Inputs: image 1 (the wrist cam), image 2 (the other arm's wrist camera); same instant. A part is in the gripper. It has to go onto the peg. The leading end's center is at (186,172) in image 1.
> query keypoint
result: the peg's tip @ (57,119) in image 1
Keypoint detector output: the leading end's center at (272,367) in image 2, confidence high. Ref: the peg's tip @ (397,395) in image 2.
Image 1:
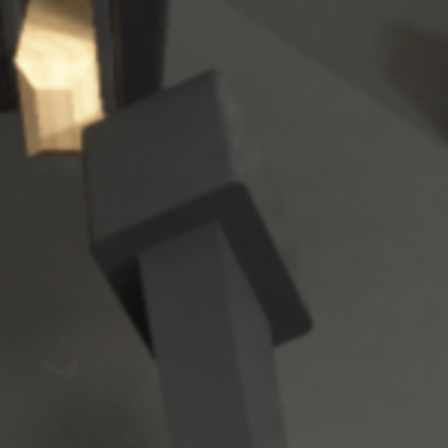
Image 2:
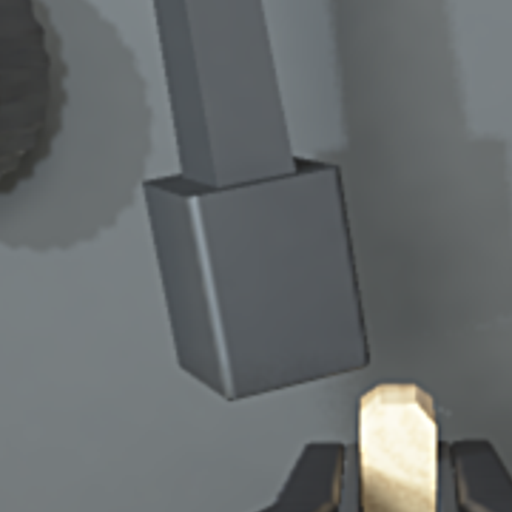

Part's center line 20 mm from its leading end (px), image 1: (206,298)
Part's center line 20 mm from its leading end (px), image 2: (234,159)
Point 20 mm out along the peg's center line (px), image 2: (393,182)
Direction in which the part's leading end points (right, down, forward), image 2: [0.14, 0.93, 0.35]
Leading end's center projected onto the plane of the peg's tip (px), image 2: (273,384)
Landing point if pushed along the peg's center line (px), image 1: (187,161)
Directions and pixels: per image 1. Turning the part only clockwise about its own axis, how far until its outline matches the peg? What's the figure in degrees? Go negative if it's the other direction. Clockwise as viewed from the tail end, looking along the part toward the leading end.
22
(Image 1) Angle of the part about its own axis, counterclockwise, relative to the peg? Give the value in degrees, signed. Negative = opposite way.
22
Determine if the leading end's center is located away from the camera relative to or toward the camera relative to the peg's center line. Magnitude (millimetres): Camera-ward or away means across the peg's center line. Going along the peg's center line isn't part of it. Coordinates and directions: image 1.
2.1 mm away
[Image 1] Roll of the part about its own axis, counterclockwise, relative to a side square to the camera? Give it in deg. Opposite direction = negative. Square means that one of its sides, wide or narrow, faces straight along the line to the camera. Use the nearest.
16
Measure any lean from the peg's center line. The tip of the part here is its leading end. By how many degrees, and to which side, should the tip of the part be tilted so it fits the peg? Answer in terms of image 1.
8° to the right
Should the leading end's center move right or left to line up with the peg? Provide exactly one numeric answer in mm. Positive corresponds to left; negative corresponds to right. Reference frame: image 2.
-11.9
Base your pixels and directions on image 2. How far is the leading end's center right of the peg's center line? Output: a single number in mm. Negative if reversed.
-11.9
